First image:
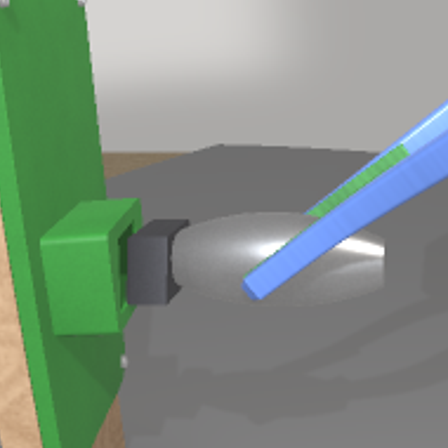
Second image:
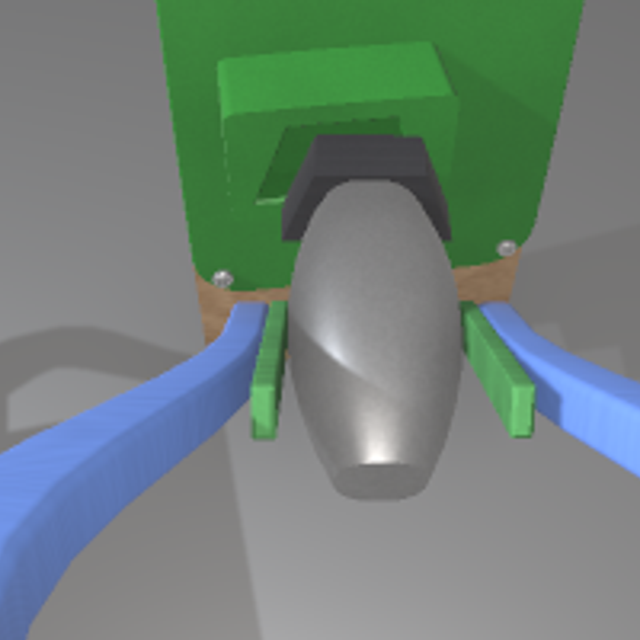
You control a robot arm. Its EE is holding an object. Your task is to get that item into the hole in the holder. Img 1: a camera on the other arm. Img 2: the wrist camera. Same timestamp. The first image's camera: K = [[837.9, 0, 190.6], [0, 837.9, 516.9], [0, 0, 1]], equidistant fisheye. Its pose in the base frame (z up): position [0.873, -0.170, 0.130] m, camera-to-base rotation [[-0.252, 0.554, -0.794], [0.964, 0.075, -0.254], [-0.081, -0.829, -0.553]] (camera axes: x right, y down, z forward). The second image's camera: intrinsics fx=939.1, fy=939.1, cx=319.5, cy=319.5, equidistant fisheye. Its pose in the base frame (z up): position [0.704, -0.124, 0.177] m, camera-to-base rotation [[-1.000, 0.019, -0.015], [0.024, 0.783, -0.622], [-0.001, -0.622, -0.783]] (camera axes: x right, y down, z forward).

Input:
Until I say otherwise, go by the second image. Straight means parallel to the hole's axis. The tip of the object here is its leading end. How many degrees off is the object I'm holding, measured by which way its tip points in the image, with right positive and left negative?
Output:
8°
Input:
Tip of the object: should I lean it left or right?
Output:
Left.
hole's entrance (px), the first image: [130, 261]
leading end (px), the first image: [142, 257]
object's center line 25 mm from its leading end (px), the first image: [247, 258]
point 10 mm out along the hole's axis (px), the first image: [173, 259]
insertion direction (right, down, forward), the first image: [-0.99, -0.01, 0.15]
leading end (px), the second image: [366, 167]
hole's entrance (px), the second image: [342, 160]
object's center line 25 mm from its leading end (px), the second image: [372, 288]
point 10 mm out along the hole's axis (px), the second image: [353, 203]
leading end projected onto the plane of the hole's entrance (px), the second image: [364, 158]
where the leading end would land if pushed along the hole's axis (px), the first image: [133, 257]
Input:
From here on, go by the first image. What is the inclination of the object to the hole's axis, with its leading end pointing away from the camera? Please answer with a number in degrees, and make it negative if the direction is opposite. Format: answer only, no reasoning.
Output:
8
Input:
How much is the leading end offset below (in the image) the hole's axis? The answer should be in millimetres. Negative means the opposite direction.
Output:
-1
